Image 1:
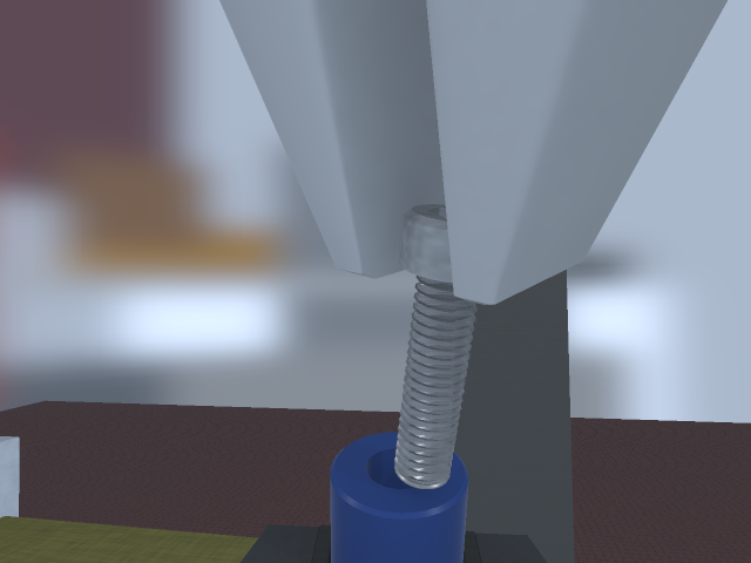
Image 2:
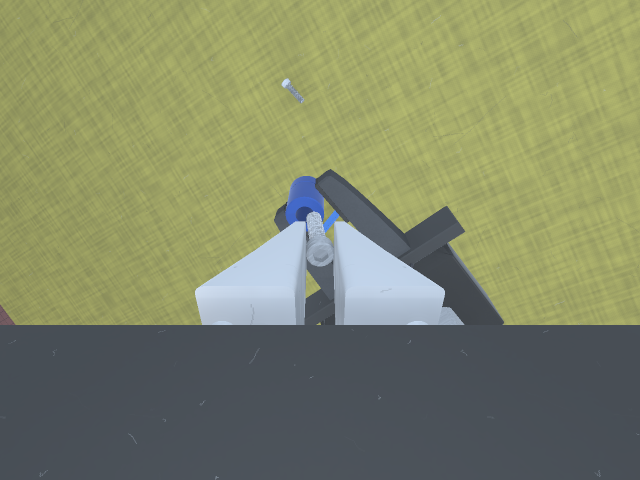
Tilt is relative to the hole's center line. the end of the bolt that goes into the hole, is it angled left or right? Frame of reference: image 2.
left
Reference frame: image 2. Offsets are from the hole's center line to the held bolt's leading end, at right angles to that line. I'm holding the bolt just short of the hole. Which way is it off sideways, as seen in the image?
Right.
